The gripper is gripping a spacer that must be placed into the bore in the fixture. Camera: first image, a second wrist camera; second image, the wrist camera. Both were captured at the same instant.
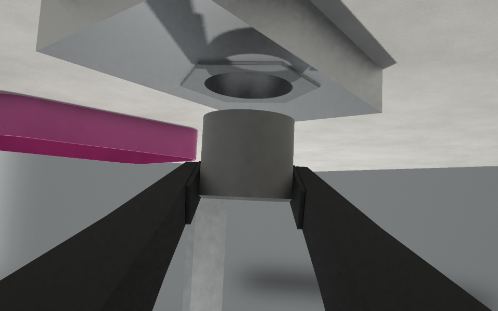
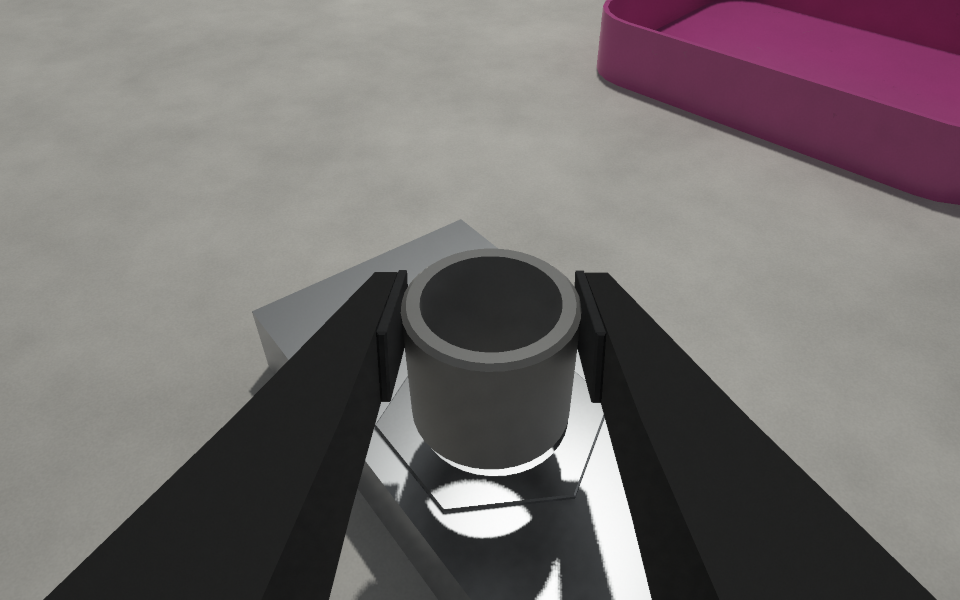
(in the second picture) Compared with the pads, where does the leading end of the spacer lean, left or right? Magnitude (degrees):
0°
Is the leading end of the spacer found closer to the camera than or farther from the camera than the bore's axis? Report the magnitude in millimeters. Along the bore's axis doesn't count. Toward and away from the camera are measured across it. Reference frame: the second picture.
Closer, 10.3 mm
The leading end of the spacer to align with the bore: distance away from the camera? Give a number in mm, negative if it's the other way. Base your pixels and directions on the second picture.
10.3
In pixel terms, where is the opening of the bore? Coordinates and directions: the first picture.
(248, 87)
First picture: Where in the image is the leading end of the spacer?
(248, 120)
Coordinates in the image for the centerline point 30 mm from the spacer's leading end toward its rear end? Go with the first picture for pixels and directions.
(245, 199)
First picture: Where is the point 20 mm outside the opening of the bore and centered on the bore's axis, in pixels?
(246, 134)
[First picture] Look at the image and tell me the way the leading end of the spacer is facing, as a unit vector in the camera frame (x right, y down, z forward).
[0.05, -0.99, 0.11]
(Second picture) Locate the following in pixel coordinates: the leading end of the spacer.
(490, 403)
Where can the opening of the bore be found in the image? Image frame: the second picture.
(493, 412)
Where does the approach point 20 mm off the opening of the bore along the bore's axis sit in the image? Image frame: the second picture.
(494, 356)
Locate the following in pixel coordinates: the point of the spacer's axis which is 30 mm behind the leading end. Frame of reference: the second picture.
(491, 301)
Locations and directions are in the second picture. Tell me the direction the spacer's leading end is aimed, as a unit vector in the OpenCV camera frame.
[0.01, 0.74, 0.67]
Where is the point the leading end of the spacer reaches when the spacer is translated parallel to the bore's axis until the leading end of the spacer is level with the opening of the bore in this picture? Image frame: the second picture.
(490, 447)
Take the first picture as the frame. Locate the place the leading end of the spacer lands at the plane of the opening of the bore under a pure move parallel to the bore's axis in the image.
(250, 79)
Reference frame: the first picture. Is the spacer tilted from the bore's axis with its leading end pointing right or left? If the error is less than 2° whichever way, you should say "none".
none
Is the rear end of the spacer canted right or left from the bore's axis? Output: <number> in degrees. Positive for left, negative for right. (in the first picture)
0
